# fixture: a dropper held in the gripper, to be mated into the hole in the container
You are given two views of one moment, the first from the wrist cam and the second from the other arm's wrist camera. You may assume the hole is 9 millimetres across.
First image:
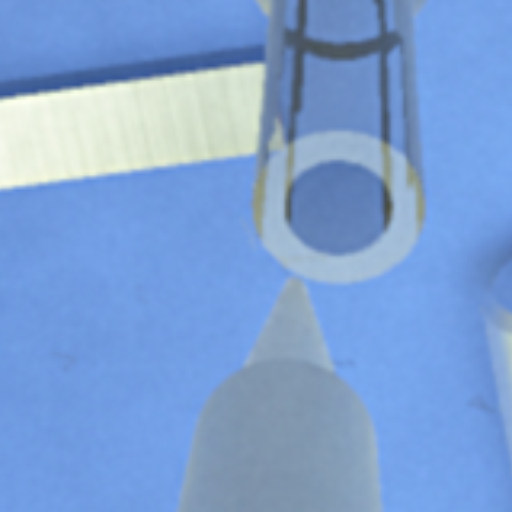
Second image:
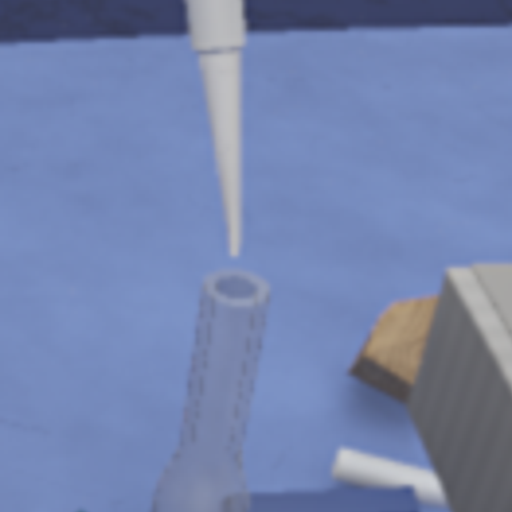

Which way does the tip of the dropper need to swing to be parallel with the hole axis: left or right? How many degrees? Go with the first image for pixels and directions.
0°
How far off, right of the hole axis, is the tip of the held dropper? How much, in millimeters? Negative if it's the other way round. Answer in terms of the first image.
-3.3
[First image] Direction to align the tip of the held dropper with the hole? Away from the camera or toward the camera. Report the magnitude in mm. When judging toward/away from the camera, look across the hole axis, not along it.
toward, 1.8 mm
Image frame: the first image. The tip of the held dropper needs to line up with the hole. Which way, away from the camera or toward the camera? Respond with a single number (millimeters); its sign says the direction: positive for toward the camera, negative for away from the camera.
1.8
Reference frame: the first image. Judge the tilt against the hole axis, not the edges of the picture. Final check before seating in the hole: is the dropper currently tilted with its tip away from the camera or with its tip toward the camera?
It is tilted with its tip 18° away from the camera.
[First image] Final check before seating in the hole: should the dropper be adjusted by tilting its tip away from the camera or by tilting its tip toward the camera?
It should be adjusted by tilting its tip 18° toward the camera.
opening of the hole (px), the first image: [338, 208]
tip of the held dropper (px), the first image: [294, 286]
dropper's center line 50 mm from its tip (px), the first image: [282, 488]
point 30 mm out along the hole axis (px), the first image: [335, 416]
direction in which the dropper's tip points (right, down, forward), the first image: [0.05, -0.13, 0.99]
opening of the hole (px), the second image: [236, 287]
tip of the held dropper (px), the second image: [235, 255]
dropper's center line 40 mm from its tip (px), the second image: [219, 58]
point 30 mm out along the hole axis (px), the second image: [255, 159]
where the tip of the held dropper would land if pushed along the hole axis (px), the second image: [229, 295]
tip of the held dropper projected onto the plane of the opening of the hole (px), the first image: [297, 226]
